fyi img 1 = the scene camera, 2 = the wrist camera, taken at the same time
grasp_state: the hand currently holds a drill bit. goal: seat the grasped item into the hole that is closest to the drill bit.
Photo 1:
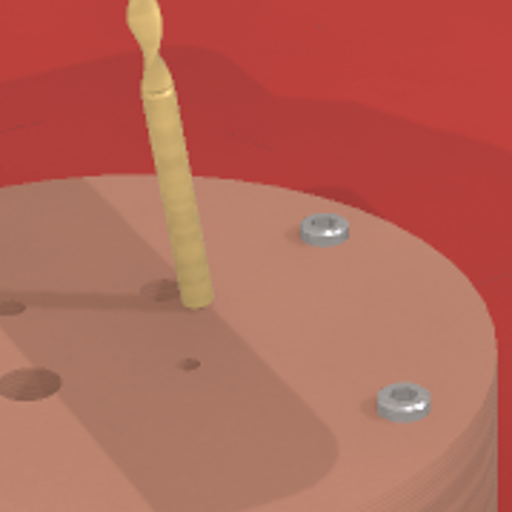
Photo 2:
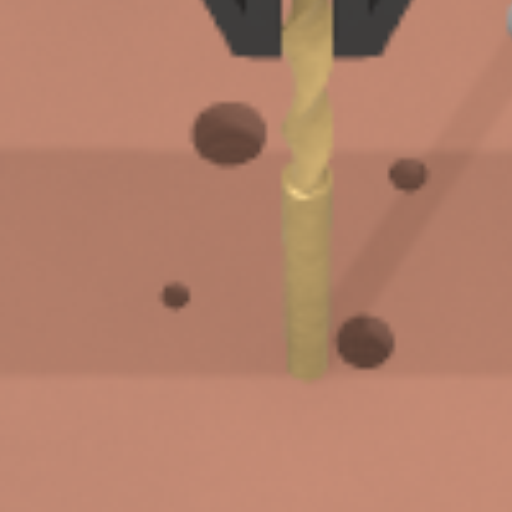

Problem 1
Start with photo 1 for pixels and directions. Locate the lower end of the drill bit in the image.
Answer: (198, 302)

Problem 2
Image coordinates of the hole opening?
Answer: (162, 290)

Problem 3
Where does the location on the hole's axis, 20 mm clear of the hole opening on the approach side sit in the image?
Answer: (153, 134)

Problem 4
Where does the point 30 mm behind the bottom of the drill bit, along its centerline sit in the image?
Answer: (154, 74)

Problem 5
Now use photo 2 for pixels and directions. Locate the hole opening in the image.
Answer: (365, 341)

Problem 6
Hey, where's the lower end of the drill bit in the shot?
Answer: (307, 364)

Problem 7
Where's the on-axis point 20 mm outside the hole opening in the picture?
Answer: (376, 243)

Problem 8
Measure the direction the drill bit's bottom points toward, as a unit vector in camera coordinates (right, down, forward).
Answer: [0.00, 0.58, 0.82]

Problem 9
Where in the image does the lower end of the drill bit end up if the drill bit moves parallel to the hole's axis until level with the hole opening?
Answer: (307, 365)

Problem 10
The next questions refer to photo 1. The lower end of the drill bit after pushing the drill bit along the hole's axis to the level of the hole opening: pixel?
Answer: (198, 304)

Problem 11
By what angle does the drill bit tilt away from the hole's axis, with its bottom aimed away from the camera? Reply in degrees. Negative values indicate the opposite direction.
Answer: 3.2

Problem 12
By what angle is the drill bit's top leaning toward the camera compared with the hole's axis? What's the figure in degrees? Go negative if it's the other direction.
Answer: 3.2

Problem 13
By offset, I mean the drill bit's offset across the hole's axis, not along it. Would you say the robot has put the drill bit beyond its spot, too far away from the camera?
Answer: No

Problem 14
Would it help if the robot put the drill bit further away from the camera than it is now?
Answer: Yes

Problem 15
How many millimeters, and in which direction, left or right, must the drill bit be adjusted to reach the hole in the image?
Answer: 4.1 mm, left

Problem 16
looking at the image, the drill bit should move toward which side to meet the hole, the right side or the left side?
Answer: the left side

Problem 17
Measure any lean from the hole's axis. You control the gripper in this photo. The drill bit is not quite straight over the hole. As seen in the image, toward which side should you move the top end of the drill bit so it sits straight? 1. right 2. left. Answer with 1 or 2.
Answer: 1

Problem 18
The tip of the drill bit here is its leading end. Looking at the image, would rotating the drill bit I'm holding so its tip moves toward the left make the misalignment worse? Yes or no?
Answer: No

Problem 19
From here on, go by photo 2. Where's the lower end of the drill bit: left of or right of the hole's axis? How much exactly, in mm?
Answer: Left, 5.0 mm

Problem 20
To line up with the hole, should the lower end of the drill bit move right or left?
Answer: Right

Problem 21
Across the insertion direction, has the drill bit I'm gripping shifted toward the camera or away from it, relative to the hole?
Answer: It has shifted toward the camera.

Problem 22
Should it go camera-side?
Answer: No.
